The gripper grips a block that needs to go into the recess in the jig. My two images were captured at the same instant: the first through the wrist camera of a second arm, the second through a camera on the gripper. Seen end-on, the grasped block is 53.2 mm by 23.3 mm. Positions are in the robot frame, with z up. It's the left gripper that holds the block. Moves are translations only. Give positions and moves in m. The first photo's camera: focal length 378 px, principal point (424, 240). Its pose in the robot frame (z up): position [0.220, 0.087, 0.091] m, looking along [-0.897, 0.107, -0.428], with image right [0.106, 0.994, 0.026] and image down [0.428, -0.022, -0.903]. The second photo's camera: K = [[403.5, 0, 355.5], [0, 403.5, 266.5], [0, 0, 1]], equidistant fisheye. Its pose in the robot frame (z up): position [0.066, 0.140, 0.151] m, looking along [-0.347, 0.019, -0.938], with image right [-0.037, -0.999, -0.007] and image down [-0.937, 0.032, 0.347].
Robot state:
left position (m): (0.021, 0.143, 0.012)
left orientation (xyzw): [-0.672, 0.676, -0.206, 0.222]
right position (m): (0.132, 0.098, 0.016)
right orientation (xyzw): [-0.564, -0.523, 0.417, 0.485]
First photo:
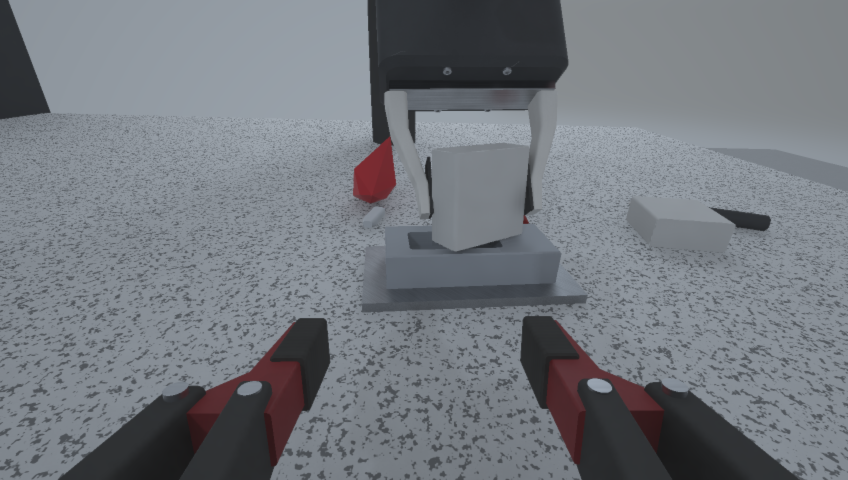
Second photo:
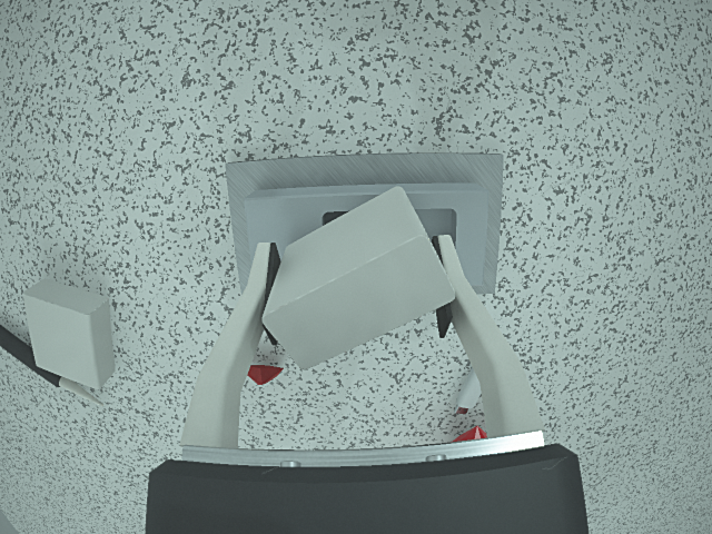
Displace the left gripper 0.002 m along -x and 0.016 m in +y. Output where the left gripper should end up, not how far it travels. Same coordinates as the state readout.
(0.019, 0.159, 0.012)
